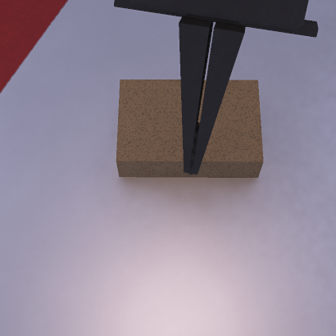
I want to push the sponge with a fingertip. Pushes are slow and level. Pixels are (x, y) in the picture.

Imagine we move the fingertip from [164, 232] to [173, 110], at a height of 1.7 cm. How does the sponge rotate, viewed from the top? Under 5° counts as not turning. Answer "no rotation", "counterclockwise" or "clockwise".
clockwise
